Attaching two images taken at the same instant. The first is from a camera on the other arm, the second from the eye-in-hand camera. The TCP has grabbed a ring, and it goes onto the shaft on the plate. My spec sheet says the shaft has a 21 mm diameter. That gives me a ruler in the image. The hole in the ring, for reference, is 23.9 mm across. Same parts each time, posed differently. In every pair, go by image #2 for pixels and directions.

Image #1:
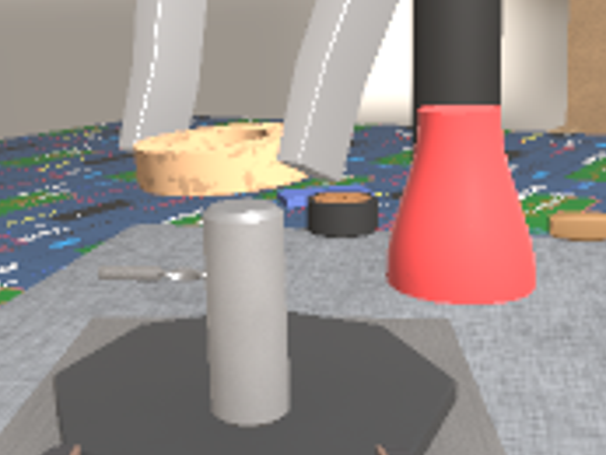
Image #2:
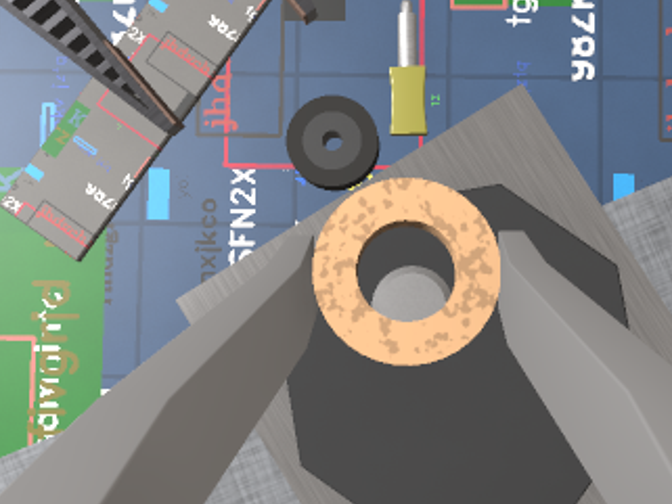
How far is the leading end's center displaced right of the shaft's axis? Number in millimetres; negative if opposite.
-1.3
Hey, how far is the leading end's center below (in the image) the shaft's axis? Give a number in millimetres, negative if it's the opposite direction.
-7.5
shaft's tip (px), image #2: (412, 306)
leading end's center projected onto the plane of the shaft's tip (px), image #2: (407, 277)
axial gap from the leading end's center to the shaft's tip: 9.0 mm

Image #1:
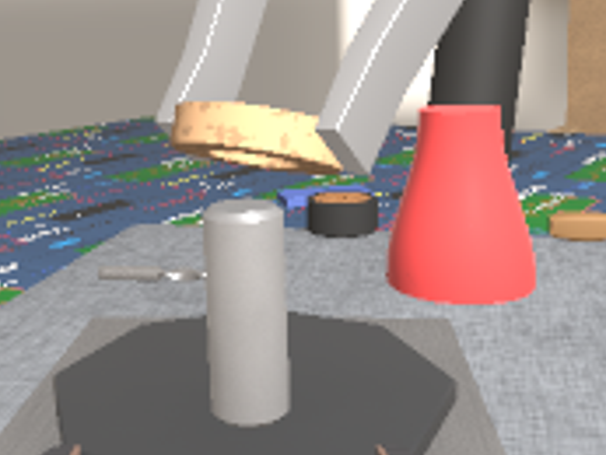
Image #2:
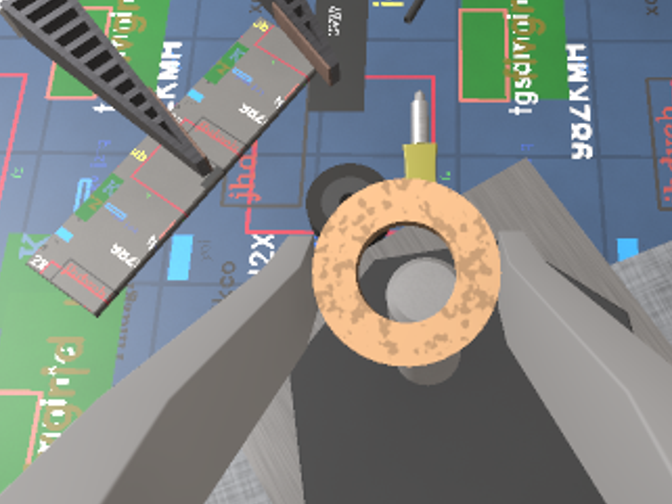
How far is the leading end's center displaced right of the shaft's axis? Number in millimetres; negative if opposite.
-4.6
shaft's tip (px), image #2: (426, 291)
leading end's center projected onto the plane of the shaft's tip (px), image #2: (408, 292)
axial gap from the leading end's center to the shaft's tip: 12.3 mm

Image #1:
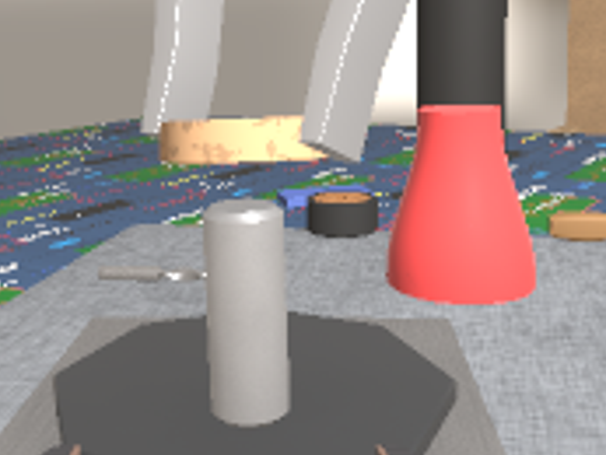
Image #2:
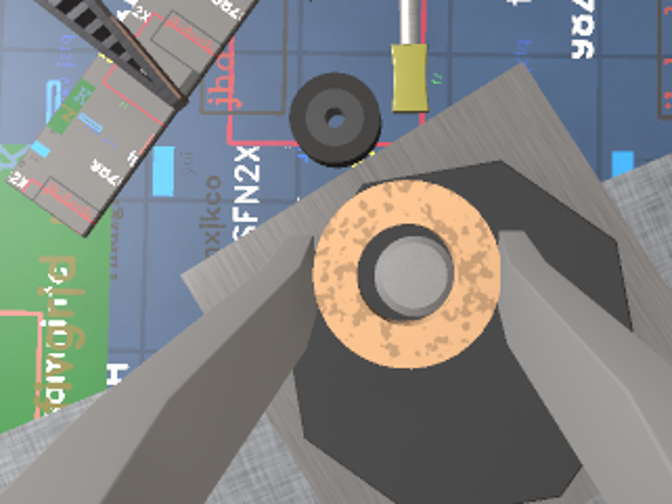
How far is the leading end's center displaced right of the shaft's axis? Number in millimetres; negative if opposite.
-2.0
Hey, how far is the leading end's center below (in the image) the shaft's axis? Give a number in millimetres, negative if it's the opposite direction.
0.0
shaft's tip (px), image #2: (414, 275)
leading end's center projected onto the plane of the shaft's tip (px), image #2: (407, 275)
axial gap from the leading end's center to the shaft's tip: 12.2 mm
